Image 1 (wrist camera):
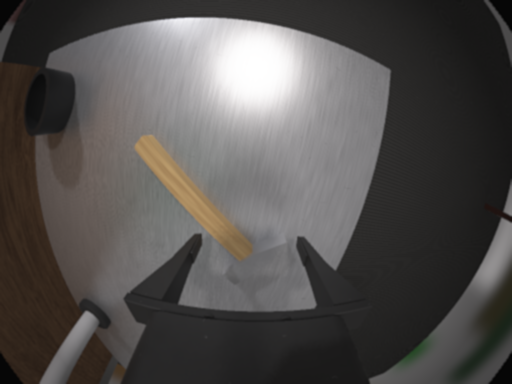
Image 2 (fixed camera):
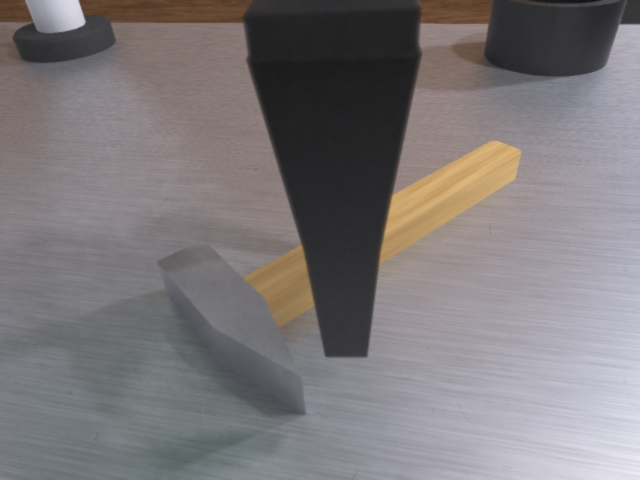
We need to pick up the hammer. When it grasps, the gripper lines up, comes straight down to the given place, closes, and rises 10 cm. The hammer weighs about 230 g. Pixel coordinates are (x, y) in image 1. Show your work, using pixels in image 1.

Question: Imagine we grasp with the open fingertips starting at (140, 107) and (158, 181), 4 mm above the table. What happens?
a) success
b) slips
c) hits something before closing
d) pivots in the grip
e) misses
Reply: Way in: clear.
The fingers overlap it by 11 mm from their tips.
They meet a corner or a slope.
That's too steep for friction to hold.
Answer: b
